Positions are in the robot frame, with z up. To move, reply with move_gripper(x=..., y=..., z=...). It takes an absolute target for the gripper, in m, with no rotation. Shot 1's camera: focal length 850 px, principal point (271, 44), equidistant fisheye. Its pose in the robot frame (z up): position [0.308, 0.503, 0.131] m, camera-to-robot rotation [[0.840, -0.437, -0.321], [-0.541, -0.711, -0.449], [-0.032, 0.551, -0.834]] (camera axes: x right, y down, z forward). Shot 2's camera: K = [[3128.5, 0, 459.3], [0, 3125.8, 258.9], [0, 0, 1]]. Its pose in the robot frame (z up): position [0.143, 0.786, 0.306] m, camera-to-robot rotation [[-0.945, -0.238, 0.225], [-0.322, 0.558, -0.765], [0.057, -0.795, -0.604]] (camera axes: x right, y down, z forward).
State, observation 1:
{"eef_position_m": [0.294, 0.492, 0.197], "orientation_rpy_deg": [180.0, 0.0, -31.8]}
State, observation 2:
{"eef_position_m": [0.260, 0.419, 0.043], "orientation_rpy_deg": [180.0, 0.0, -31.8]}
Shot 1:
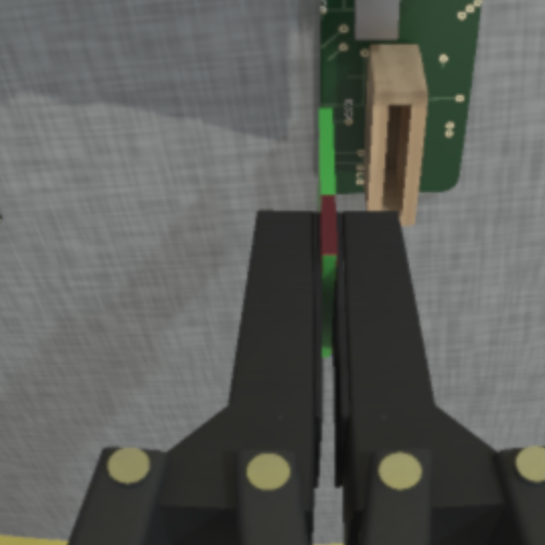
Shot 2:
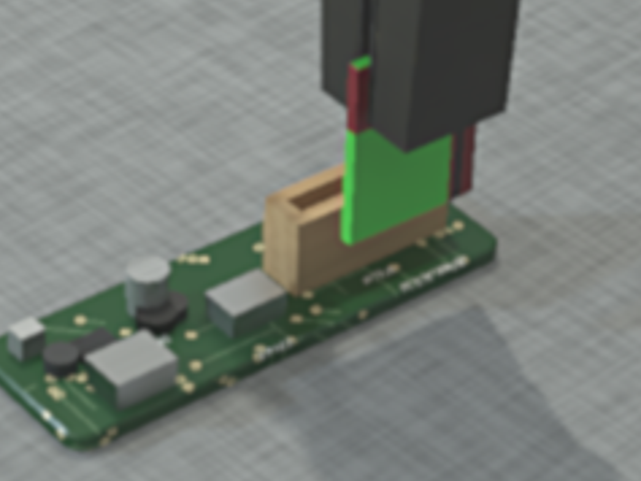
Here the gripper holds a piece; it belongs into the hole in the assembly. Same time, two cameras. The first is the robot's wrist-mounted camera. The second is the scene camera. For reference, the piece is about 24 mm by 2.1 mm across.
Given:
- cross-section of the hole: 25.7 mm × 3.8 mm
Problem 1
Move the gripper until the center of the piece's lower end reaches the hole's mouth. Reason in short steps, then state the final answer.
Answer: Now at [0.260, 0.419, 0.043]
Move by [0.010, -0.007, 0.000]
x: 0.260 + 0.010 = 0.270
y: 0.419 - 0.007 = 0.412
z: 0.043 + 0.000 = 0.043
So: move_gripper(x=0.270, y=0.412, z=0.043)
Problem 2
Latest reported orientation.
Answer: [180.0, 0.0, -31.8]
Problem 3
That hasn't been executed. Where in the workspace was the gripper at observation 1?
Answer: [0.294, 0.492, 0.197]
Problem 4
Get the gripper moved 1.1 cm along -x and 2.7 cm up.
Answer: move_gripper(x=0.249, y=0.419, z=0.070)
